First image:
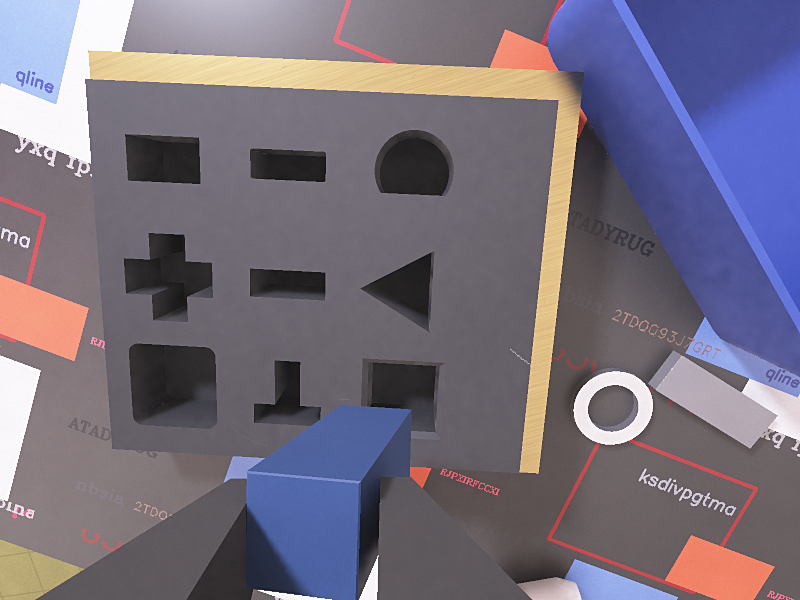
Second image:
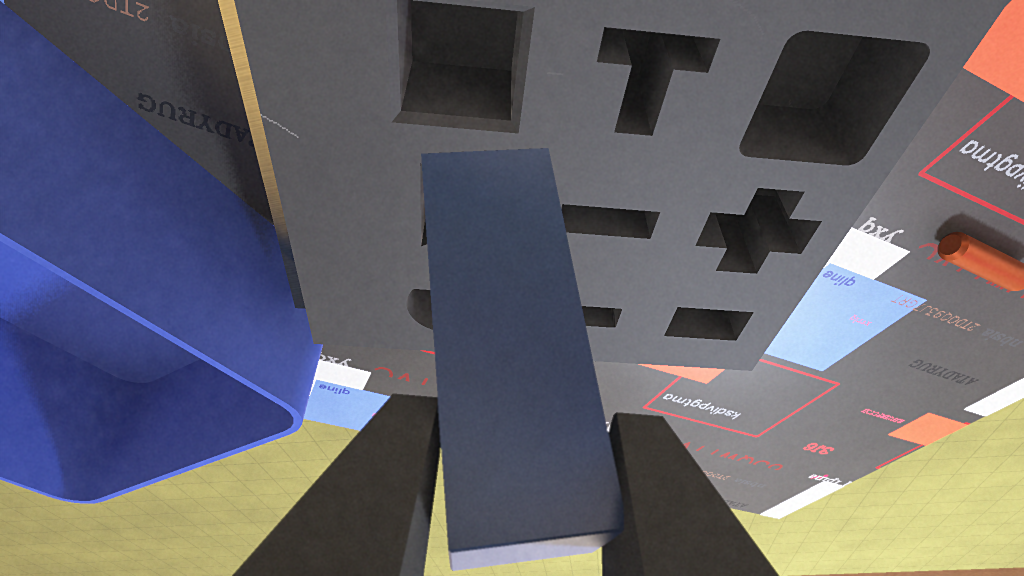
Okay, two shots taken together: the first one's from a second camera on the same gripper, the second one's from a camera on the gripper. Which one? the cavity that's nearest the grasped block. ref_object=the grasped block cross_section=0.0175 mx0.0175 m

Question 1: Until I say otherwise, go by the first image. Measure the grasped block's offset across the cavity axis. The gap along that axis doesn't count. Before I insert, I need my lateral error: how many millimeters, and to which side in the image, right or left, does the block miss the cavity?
5.9 mm, left
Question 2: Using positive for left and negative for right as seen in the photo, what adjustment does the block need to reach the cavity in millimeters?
-5.9 mm
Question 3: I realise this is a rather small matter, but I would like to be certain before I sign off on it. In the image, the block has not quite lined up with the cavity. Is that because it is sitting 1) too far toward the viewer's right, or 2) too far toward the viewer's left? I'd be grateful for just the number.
2
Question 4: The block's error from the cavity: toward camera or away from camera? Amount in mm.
Toward camera, 1.5 mm.
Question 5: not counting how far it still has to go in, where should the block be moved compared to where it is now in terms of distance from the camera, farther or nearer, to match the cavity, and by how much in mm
farther, 1.5 mm
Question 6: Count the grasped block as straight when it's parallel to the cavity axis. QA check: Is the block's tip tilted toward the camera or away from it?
The tip is tilted 11.0° away from the camera.
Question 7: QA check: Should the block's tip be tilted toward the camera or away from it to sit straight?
The tip should be tilted 11.0° toward the camera.
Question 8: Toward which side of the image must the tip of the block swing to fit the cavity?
Left
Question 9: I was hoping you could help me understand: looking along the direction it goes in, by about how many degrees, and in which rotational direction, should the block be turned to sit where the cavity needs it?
2.3° clockwise
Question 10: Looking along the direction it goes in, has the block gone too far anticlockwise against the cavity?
Yes
